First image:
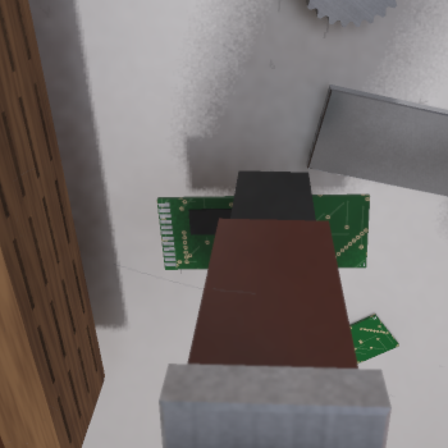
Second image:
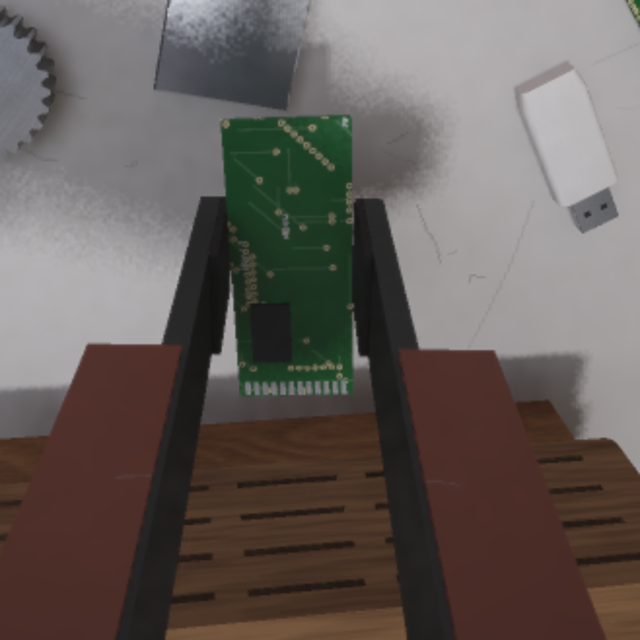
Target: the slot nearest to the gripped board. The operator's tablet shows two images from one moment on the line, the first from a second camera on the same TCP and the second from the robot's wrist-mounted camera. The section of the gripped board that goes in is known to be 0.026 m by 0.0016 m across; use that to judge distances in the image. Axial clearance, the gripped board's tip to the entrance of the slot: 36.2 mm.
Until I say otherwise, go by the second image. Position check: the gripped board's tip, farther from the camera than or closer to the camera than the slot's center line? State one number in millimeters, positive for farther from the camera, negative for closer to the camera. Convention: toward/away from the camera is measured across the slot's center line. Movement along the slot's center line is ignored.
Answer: +0.1
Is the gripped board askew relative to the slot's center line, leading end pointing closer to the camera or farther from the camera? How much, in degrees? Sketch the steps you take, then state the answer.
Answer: If it were straight, the gripped board would be seen about 53° from end-on
It's seen about 52° from end-on
Its back end leans 53 - 52 = 1° closer to the camera, so its leading end points farther from the camera
=> Farther, 1 deg
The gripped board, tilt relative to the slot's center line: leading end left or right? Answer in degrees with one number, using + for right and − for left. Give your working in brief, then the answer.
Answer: Leading end at (296, 393)
50 mm back along its center line: (288, 196)
If it were straight, that would be at (300, 195)
The difference has a component of 11.3 px left
At about 4.83 px/mm, that's 11.3 / 4.83 = 2.3 mm
Its back end leans asin(2.3 / 50) = 3° that way, so its leading end points right
=> +3
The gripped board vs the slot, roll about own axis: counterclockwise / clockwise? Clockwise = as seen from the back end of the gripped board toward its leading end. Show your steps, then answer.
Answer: Across its leading end, its midline runs from (240, 394) to (352, 392)
Matched to the slot, that would run from (240, 399) to (351, 387)
So it's rolled about 8° clockwise
=> Clockwise
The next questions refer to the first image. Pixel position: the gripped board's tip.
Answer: (161, 234)
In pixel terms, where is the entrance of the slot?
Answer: (51, 231)
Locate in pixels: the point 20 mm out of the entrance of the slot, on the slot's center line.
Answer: (112, 233)
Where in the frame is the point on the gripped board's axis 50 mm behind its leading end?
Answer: (314, 232)
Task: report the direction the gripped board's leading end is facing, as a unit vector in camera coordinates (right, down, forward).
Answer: [-1.00, 0.02, 0.04]
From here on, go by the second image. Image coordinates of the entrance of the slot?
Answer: (293, 513)
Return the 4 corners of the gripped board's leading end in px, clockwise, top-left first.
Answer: (240, 392), (352, 390), (352, 394), (240, 396)
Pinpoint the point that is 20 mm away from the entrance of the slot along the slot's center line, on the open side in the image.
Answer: (294, 449)
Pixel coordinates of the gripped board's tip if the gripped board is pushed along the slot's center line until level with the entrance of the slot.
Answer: (293, 512)
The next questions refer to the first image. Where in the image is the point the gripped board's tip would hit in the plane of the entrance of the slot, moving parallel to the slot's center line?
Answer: (51, 231)
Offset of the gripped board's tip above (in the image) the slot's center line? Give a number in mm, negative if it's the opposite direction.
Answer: 0.0
